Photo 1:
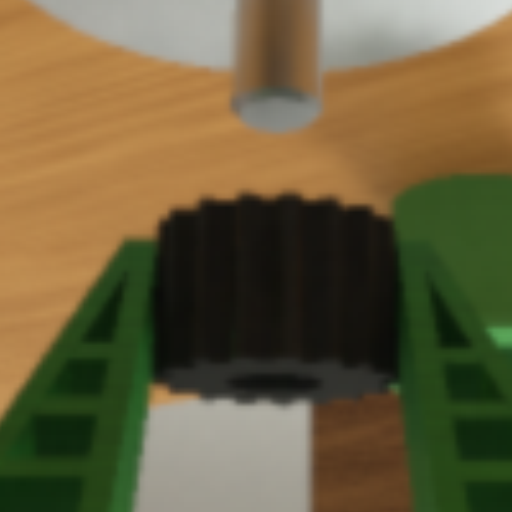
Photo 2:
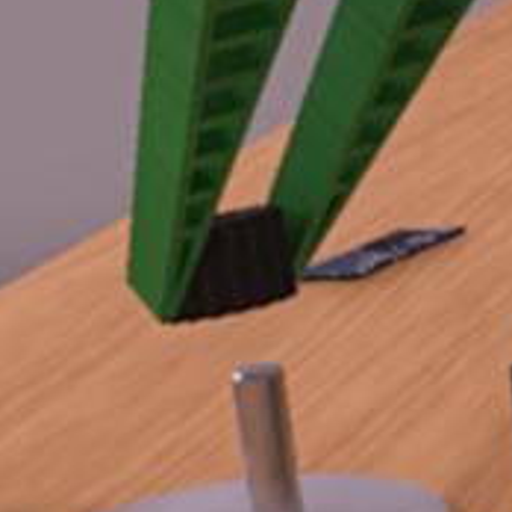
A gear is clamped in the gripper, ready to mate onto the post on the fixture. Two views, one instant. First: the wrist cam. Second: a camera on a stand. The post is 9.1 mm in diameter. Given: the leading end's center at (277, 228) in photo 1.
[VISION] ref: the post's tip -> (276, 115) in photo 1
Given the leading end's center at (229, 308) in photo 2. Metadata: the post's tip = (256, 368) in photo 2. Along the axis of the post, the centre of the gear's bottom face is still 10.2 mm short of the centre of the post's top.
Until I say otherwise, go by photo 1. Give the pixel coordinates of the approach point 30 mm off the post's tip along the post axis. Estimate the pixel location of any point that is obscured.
(272, 410)

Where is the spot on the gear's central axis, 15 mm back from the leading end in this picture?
(274, 379)

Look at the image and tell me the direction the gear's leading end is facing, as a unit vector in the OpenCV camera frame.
[0.01, -0.93, 0.37]

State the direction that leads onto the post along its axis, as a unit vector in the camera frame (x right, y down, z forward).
[0.00, -0.88, 0.47]

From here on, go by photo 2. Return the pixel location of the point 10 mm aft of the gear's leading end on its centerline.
(217, 250)

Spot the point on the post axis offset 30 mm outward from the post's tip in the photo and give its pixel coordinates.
(231, 194)

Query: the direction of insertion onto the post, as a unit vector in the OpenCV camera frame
[0.19, 0.95, 0.24]

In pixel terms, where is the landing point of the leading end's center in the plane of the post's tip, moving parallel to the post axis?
(237, 366)

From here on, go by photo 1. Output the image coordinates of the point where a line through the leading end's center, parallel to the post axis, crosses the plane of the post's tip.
(278, 137)

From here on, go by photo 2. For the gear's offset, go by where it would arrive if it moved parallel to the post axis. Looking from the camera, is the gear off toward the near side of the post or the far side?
Far side

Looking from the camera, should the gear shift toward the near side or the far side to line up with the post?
Near side

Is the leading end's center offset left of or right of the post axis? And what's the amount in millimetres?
Left, 3.1 mm

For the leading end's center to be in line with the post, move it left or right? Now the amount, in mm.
Right, 3.1 mm

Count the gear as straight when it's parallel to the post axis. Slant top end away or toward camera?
toward

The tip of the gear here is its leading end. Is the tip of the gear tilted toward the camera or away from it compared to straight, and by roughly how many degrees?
Toward the camera, 5°

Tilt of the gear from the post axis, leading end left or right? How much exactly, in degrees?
Right, 3°

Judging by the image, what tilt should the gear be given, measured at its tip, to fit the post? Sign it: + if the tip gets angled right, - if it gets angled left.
-3°
